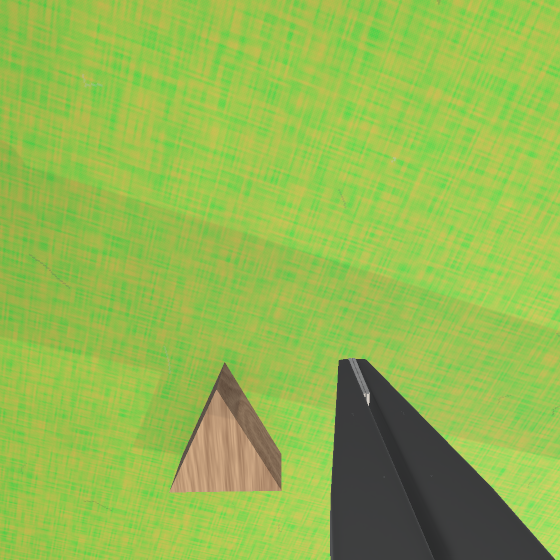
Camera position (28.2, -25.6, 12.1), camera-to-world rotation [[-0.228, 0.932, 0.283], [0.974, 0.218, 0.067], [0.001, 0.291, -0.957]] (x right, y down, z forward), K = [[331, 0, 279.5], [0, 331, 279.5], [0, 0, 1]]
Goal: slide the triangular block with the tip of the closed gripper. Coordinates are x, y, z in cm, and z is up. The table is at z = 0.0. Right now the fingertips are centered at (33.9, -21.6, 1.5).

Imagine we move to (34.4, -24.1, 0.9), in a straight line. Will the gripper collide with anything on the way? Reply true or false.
false

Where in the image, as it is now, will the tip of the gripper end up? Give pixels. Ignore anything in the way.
(280, 354)

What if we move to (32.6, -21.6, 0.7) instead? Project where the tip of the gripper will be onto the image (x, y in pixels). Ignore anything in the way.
(357, 324)

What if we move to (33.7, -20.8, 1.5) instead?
(373, 363)

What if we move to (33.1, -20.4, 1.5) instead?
(389, 353)

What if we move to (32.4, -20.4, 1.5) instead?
(395, 336)
